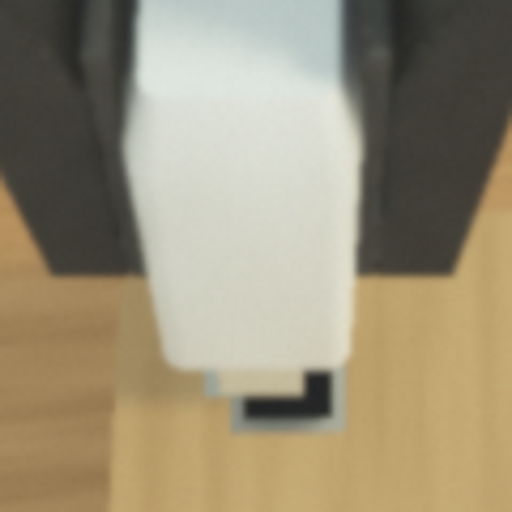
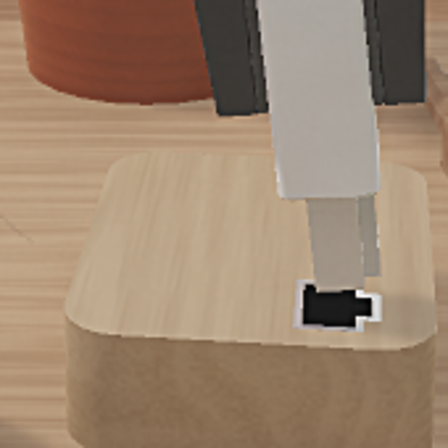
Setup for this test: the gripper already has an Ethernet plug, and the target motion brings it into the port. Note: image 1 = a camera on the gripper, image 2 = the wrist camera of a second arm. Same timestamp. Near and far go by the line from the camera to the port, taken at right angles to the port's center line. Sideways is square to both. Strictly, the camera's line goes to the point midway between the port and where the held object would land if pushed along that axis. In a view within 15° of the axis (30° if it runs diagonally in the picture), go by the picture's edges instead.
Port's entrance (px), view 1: [289, 349]
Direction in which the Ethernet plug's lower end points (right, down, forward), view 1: [0.00, 0.37, 0.93]
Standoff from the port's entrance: 5.3 mm
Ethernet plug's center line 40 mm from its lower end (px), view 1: [247, 91]
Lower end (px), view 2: [340, 270]
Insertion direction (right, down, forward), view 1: [0.11, 0.34, 0.93]
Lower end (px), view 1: [262, 328]
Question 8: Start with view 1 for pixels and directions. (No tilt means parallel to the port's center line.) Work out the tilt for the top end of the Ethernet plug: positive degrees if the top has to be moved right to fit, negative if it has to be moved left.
-7°
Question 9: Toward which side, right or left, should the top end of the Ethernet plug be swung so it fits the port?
left
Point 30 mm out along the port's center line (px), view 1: [234, 206]
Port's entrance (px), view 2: [329, 305]
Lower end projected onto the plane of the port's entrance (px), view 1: [271, 349]
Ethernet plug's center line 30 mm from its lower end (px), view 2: [319, 67]
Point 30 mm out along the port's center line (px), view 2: [333, 101]
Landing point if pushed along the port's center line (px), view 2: [340, 305]
